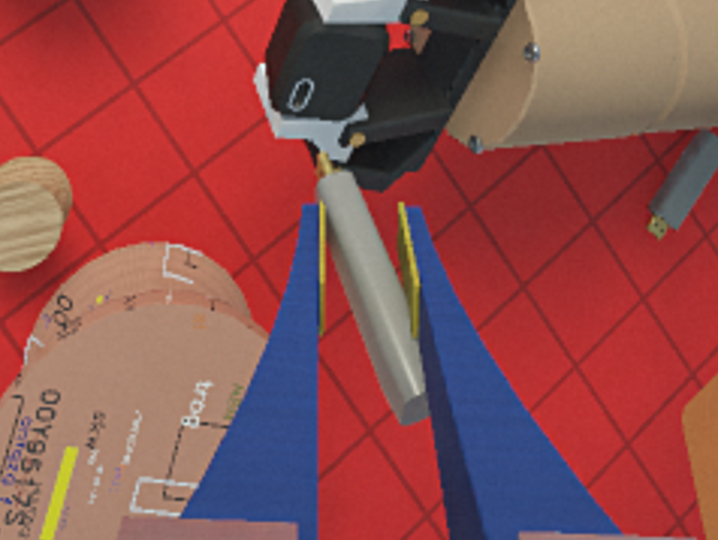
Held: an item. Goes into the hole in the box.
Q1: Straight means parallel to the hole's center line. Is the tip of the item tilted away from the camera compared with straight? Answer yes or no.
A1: no
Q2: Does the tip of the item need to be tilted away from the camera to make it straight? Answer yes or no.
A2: yes
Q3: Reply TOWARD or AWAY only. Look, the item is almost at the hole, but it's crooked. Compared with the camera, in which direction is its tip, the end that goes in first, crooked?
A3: TOWARD
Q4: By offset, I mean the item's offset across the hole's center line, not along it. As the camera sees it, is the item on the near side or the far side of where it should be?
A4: the near side
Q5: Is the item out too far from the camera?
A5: No
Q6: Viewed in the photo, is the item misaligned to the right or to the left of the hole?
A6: Right
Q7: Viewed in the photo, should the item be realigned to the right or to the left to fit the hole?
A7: Left
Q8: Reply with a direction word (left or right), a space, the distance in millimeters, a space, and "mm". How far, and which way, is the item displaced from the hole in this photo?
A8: right 1.7 mm
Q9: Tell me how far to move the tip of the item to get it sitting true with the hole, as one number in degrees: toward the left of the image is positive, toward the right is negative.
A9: -10°
